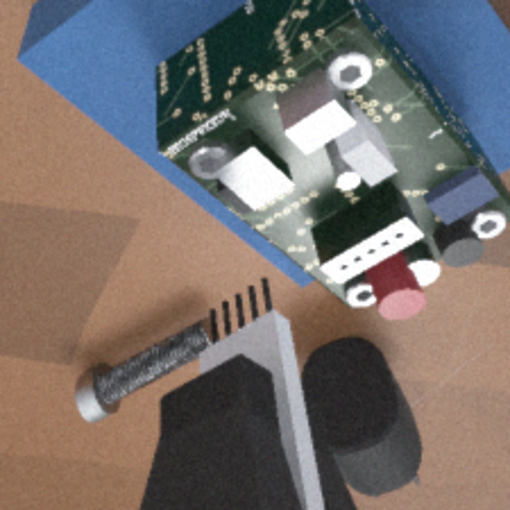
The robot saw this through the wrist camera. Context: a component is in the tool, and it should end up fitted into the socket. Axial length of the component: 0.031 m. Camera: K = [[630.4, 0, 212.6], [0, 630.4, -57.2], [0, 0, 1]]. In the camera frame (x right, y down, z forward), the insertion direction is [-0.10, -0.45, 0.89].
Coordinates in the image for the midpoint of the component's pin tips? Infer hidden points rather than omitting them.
(238, 295)
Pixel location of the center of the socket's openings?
(371, 251)
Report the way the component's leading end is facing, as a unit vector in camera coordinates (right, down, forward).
[-0.08, -0.46, 0.88]
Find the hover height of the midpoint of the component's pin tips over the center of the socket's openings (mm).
2.2 mm
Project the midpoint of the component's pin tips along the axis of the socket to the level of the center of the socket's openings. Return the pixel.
(236, 281)
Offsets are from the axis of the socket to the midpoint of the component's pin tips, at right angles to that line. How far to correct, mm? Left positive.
-21.3 mm
